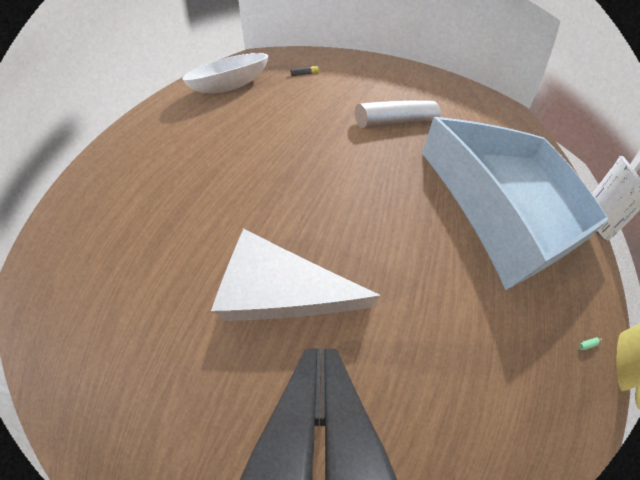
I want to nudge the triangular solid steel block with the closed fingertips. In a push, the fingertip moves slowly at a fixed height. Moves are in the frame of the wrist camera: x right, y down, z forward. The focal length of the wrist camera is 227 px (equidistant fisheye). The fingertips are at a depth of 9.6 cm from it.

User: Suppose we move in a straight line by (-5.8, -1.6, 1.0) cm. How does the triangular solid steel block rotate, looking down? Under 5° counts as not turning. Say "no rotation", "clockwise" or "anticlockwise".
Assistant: clockwise

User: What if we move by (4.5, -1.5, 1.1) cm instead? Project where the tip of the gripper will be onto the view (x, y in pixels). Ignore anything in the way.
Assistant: (408, 310)
